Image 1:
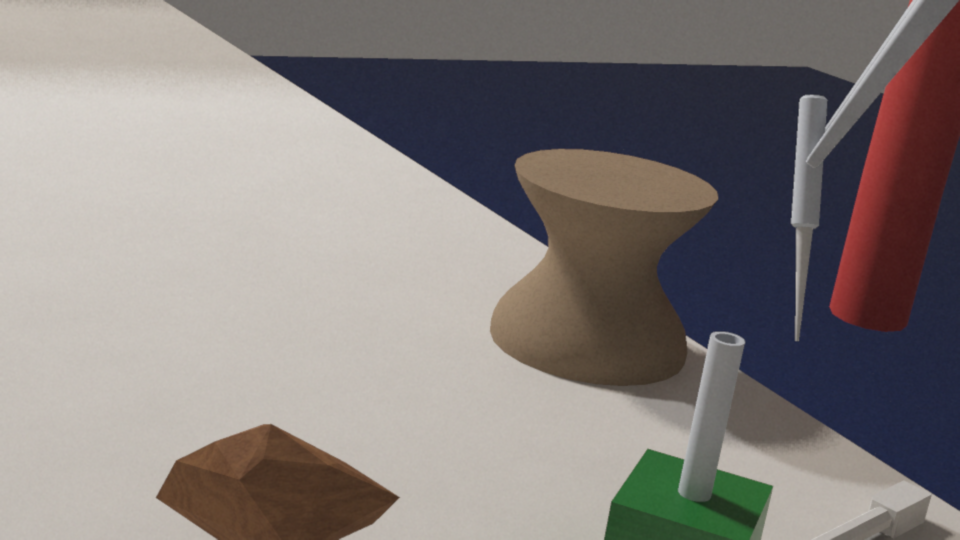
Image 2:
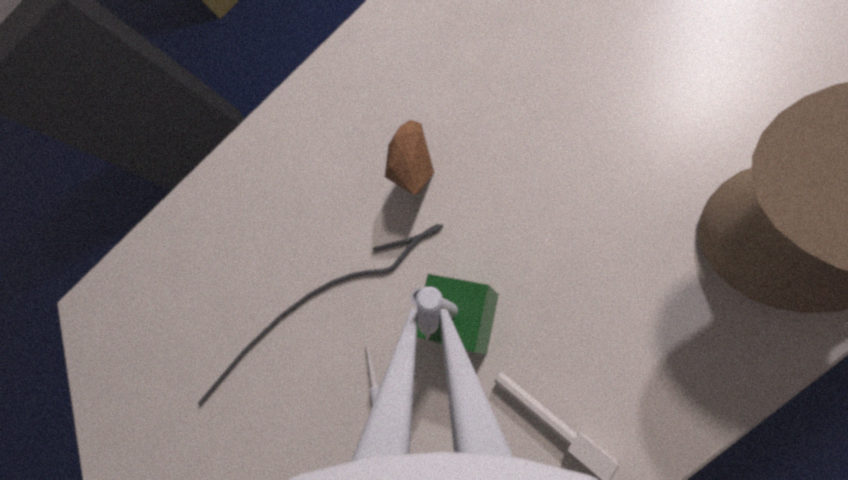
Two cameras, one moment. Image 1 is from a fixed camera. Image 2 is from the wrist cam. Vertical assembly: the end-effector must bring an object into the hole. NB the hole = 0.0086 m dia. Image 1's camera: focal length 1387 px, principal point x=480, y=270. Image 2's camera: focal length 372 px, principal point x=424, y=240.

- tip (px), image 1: x=797, y=340
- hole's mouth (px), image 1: x=727, y=338
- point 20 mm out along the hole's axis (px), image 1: x=739, y=283
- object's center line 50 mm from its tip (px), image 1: x=807, y=193
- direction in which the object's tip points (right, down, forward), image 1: [-0.08, 1.00, -0.03]
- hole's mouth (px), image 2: x=419, y=297
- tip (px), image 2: x=427, y=338
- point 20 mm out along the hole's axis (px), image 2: x=405, y=291
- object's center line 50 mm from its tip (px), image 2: x=428, y=319
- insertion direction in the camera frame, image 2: [0.36, 0.30, 0.88]
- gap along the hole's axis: 1 mm
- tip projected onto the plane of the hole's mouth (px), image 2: x=428, y=339
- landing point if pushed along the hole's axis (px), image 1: x=796, y=344

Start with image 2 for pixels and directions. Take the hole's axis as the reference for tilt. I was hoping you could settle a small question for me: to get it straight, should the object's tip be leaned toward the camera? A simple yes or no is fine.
Yes

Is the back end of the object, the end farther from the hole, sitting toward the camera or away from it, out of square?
Toward the camera

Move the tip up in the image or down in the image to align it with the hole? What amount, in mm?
up, 20 mm

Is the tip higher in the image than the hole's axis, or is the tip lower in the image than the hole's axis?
lower

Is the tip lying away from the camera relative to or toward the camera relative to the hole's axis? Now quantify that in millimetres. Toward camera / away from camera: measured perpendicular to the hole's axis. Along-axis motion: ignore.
toward, 13 mm

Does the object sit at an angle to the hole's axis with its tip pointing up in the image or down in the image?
down
